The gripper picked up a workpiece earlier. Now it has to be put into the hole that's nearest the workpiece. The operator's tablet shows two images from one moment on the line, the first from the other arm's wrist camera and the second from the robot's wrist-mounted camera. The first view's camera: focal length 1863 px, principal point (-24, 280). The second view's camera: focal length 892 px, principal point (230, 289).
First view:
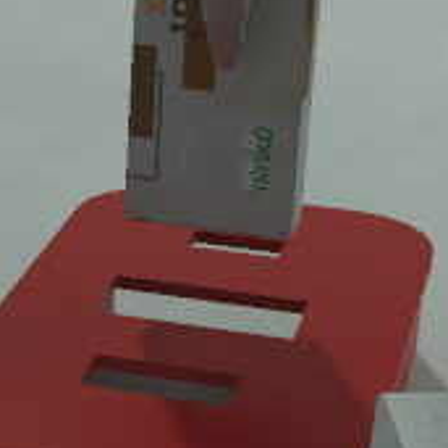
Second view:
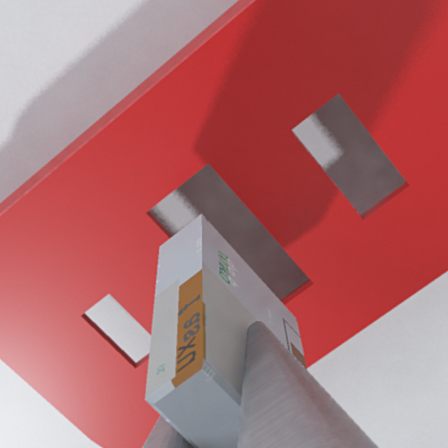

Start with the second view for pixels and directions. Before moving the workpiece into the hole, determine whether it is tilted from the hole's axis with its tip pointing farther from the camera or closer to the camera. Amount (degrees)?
farther, 1°

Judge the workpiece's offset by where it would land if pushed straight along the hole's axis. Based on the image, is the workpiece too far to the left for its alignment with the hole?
Yes

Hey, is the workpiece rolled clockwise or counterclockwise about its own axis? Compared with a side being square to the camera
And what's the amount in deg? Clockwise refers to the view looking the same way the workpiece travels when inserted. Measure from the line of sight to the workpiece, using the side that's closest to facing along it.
counterclockwise, 36°

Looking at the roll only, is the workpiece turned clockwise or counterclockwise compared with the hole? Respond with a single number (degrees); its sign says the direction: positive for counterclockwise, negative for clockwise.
0

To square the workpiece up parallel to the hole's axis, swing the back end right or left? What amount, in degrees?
0°

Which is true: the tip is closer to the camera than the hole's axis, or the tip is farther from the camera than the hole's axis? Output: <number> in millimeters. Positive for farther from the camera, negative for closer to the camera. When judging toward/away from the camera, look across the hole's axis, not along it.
0

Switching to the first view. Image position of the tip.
(212, 221)

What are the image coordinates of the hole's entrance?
(201, 306)

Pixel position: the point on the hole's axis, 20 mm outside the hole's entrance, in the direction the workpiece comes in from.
(207, 197)

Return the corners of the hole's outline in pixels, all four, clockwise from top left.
(116, 275), (308, 301), (292, 339), (92, 310)

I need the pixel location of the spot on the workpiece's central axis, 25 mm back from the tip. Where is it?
(222, 80)

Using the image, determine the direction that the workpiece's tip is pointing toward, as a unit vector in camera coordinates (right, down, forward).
[-0.01, 0.91, 0.40]

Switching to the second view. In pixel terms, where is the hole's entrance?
(231, 249)

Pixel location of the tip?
(229, 281)

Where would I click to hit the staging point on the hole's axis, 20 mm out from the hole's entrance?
(235, 293)

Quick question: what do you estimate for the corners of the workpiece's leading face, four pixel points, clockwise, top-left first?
(166, 245), (201, 218), (289, 316), (255, 340)

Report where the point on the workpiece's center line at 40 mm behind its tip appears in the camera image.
(237, 397)

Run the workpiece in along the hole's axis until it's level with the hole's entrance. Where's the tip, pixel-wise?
(227, 247)

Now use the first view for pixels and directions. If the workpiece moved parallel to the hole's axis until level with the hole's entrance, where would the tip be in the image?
(207, 305)
